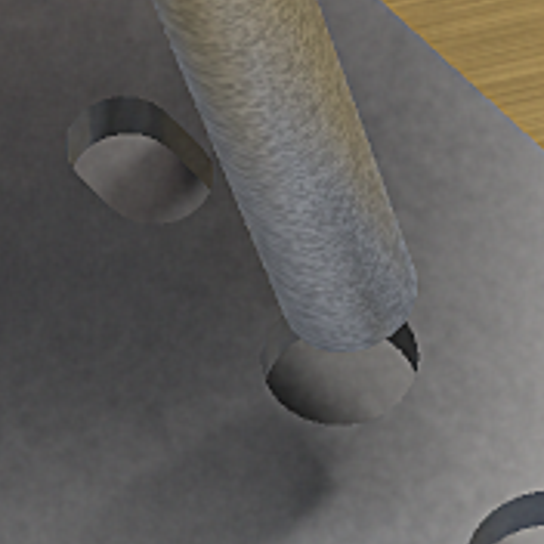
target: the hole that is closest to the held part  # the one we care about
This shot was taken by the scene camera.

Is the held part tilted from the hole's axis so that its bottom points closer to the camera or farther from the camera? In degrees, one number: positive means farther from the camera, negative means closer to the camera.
2

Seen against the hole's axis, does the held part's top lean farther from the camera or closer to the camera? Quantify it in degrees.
2° closer

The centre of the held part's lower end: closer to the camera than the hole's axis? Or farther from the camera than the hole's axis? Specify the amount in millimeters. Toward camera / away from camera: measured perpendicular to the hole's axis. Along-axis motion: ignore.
2.4 mm closer

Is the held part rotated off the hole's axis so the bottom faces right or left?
right

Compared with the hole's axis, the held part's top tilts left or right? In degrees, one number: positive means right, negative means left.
-10

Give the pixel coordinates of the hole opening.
[340, 357]

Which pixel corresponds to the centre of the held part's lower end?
[352, 299]

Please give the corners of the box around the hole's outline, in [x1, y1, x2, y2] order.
[261, 292, 418, 425]

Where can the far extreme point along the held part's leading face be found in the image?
[350, 253]

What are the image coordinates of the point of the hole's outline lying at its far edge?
[337, 292]

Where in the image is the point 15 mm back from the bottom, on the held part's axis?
[299, 163]

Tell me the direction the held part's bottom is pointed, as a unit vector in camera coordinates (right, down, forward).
[0.17, 0.58, 0.80]

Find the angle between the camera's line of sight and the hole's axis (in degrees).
32

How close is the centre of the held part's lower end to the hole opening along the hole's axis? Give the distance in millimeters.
10.1 mm

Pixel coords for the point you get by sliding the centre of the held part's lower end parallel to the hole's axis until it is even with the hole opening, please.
[355, 390]
